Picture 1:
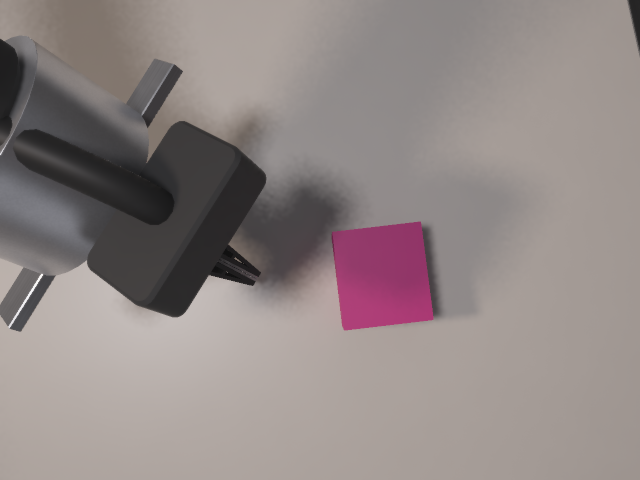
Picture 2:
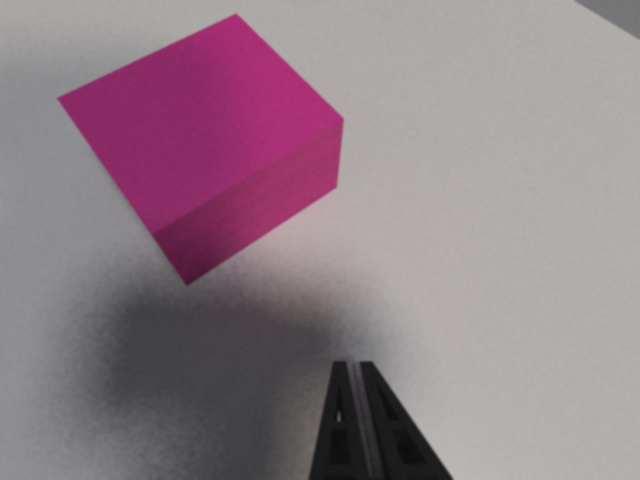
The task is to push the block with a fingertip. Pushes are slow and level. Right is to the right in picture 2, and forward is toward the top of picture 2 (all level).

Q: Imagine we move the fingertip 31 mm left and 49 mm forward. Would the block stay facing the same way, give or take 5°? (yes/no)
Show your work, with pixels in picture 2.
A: The push goes from (352, 370) to (235, 189).
In picture 2, it goes mostly up.
The center of mass is at (211, 147). Projected to the push's height, it's at (214, 154).
The push's line passes through the center of mass.
Pushing up, through the center of mass, slides it with almost no turn.
Answer: yes
